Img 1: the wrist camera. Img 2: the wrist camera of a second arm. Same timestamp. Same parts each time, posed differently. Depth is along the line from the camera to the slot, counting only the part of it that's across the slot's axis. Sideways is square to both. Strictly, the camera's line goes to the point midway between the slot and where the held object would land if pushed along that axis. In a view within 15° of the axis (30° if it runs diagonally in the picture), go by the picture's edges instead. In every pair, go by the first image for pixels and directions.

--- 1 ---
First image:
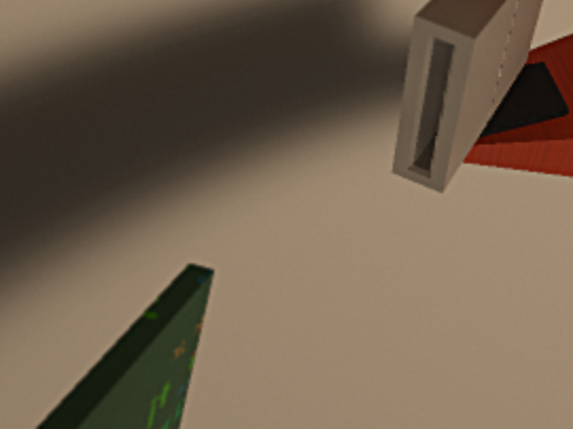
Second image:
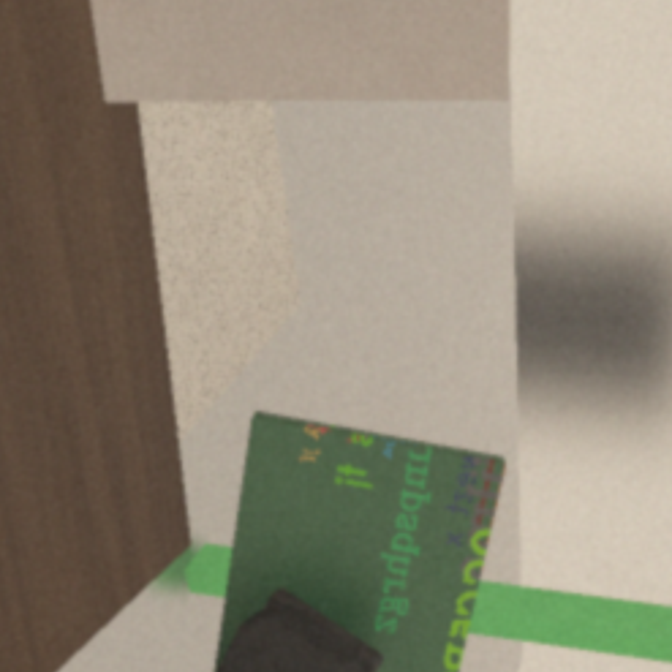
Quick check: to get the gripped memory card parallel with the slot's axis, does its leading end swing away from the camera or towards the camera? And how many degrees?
Towards, 14°
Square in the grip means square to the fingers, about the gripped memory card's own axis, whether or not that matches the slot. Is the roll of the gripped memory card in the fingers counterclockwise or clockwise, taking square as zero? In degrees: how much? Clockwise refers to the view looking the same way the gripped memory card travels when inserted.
Clockwise, 21°
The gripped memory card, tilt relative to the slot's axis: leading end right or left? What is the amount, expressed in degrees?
Left, 3°
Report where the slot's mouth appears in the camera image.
(429, 112)
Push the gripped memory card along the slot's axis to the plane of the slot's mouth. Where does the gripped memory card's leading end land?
(393, 115)
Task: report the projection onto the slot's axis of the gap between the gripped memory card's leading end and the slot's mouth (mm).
30.9 mm

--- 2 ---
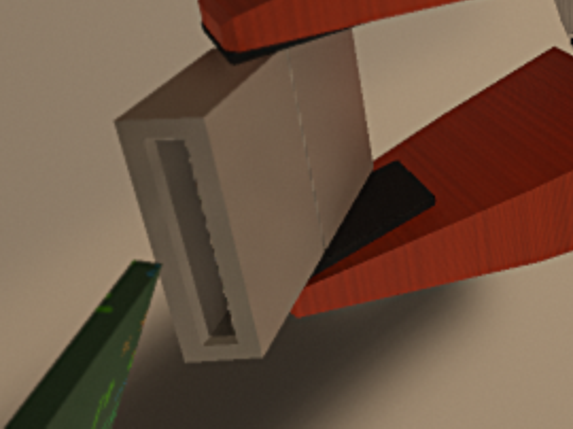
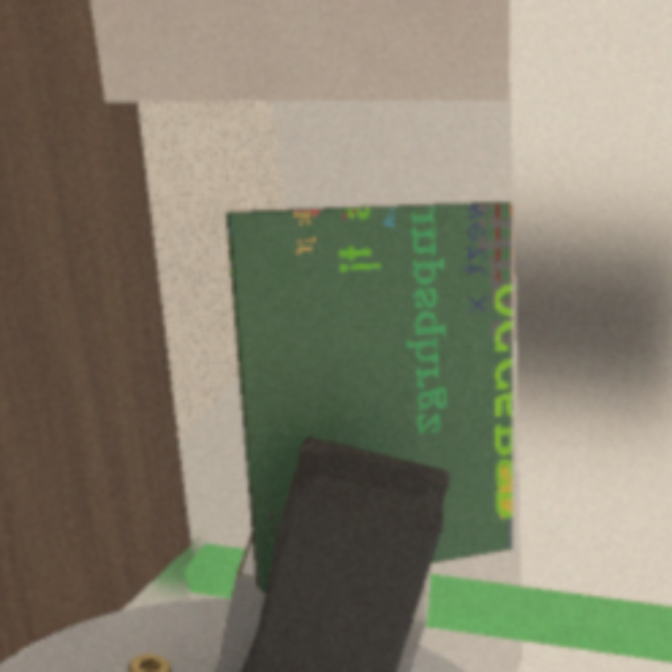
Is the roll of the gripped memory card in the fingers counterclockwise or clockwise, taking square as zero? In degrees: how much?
Clockwise, 24°
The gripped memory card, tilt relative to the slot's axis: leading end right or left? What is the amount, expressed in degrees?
Left, 6°
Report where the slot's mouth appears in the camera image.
(193, 248)
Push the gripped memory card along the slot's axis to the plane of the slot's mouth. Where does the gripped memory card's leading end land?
(187, 281)
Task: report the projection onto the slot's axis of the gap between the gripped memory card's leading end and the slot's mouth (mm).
8.8 mm

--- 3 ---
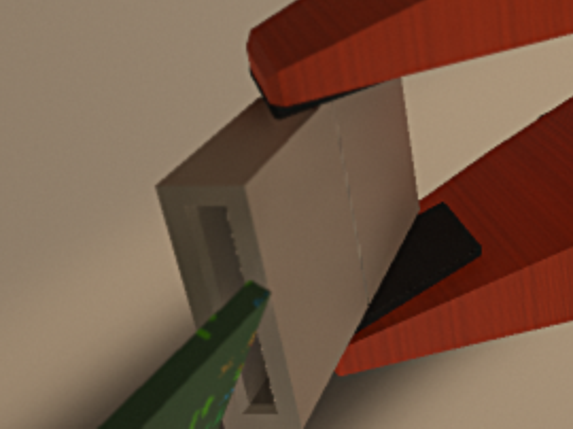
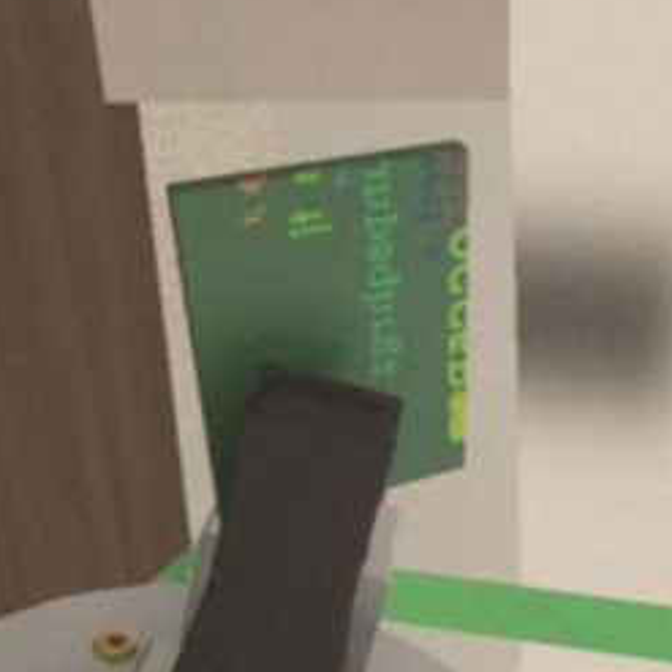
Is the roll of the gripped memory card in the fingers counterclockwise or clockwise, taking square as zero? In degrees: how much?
Clockwise, 28°
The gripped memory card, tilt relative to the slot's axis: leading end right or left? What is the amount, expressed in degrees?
Right, 9°
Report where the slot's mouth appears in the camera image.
(234, 316)
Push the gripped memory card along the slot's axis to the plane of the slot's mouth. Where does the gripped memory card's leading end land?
(264, 322)
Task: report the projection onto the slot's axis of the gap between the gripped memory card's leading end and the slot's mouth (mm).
4.7 mm

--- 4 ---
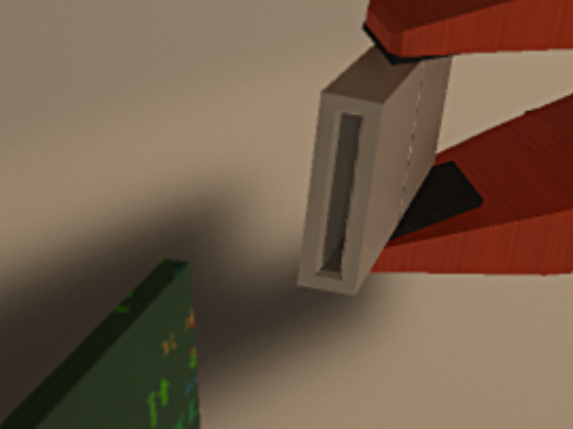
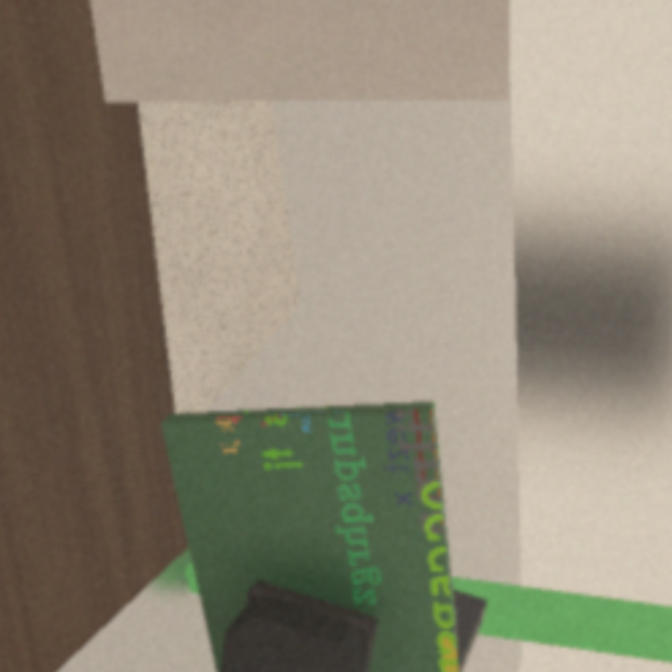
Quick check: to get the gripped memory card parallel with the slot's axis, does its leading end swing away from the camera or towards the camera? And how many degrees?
Away, 4°
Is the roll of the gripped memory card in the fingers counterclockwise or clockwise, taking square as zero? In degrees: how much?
Clockwise, 10°
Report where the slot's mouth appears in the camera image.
(338, 197)
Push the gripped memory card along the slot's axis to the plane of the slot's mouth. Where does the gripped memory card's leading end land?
(342, 175)
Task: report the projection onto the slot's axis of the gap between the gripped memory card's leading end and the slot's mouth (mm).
26.3 mm

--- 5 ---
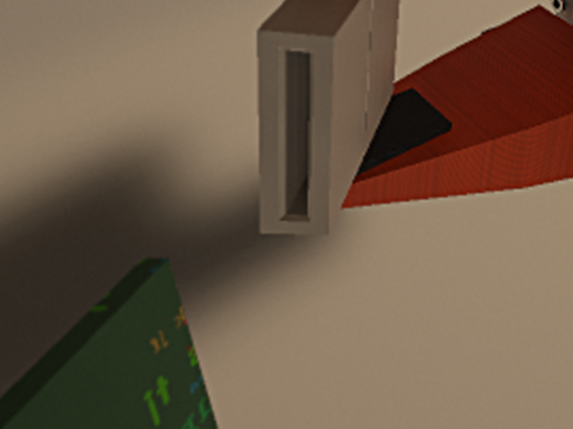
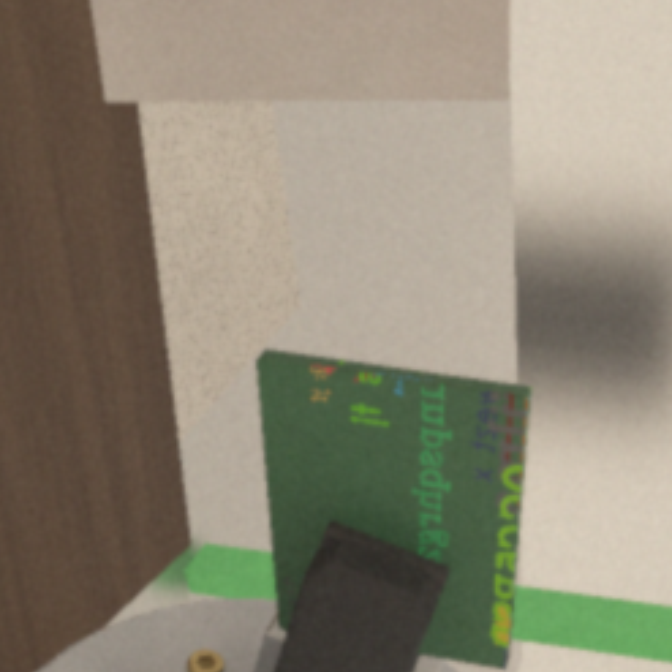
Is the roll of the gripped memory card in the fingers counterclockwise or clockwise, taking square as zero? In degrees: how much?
0°
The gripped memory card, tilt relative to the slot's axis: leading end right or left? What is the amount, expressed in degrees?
Right, 9°
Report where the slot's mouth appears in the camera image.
(295, 140)
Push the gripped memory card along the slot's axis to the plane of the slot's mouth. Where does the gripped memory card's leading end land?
(299, 174)
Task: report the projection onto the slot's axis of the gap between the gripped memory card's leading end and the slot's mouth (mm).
22.5 mm
